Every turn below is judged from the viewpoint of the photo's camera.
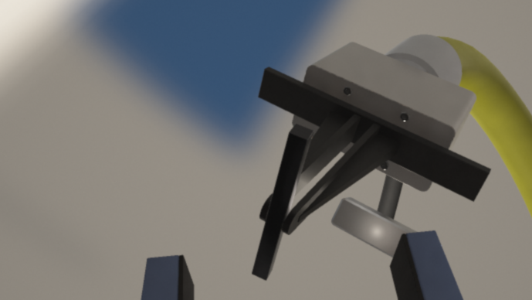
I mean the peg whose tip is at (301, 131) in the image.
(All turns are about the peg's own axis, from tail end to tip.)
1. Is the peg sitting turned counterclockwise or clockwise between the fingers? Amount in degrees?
9° counterclockwise
